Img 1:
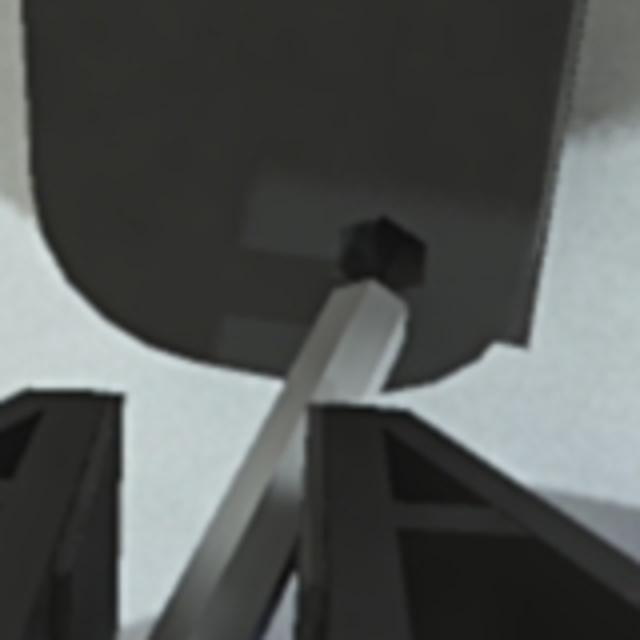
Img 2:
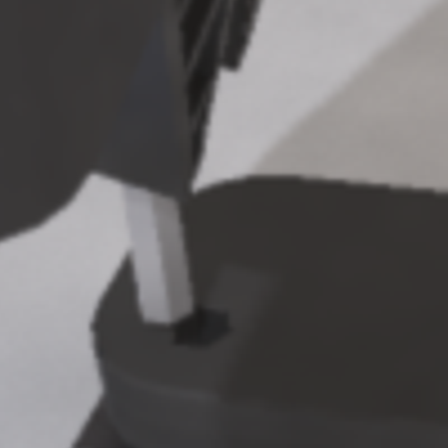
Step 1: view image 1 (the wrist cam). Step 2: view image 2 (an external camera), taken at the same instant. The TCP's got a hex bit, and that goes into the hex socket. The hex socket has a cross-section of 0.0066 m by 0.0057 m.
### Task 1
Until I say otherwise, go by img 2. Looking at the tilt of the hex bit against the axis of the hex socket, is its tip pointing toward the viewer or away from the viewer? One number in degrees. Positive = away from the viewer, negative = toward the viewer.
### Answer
-1
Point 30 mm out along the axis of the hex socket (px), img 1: [253, 552]
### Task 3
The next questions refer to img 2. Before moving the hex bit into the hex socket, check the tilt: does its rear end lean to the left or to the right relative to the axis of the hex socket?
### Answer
Right
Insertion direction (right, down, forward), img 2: [0.17, 0.77, 0.61]
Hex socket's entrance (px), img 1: [380, 259]
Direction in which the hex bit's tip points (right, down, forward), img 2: [0.13, 0.79, 0.60]
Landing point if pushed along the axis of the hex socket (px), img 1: [375, 299]
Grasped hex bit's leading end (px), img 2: [167, 309]
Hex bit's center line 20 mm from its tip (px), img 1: [281, 490]
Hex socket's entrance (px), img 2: [200, 326]
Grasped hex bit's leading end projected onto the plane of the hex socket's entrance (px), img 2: [169, 322]
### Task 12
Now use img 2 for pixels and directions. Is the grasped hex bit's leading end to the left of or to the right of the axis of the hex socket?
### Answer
Left
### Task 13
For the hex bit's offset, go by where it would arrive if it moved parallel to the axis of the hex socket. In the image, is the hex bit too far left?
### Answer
Yes
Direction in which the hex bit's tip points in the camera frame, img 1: [0.36, -0.57, 0.74]
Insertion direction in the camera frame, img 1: [0.33, -0.60, 0.73]
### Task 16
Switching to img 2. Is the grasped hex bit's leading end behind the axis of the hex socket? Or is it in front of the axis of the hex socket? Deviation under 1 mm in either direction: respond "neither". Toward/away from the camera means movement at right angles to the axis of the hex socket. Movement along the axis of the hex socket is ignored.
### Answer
Behind
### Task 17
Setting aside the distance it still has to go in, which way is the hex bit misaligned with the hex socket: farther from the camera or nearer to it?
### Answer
Farther
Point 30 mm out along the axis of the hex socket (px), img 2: [148, 78]
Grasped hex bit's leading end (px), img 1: [369, 313]
